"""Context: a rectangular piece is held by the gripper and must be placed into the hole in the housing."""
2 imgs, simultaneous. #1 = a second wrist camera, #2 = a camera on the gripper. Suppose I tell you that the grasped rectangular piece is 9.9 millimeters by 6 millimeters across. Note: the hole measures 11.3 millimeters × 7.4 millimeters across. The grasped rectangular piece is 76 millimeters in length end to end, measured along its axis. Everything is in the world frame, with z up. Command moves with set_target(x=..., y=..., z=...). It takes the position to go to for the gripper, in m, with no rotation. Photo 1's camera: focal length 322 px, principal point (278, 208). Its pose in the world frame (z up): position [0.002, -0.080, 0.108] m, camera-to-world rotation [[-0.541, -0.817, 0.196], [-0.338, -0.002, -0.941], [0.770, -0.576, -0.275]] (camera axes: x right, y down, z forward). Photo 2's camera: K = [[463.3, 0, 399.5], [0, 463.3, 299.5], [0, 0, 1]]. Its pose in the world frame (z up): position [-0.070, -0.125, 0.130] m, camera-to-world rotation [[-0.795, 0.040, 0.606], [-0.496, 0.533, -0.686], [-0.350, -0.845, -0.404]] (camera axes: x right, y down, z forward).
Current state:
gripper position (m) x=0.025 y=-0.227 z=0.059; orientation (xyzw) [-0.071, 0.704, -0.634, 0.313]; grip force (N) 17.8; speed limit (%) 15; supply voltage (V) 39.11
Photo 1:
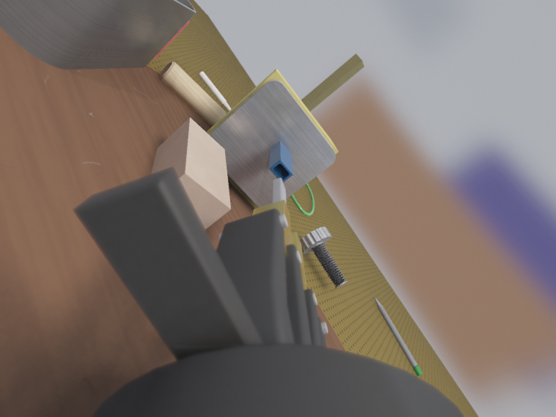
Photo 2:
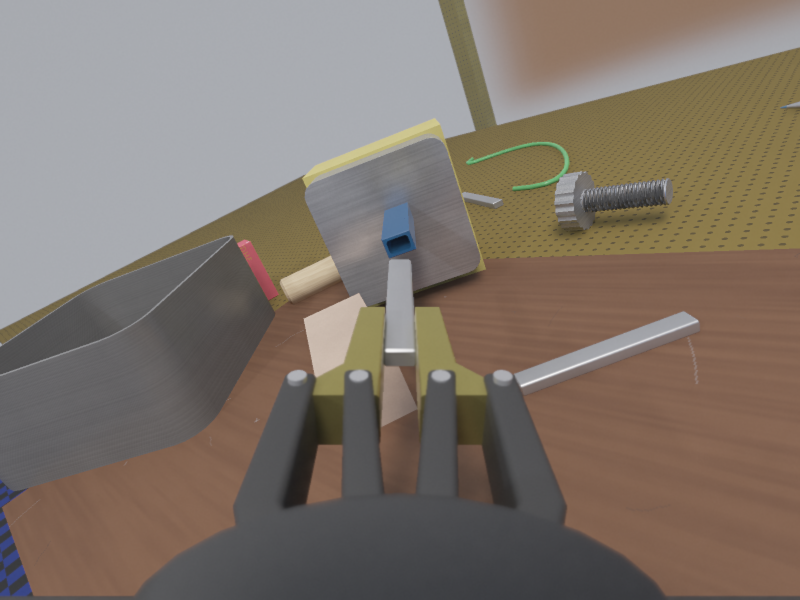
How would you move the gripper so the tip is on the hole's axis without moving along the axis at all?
set_target(x=0.025, y=-0.227, z=0.061)

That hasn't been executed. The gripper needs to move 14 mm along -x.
set_target(x=0.011, y=-0.227, z=0.059)

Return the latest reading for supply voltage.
39.11 V
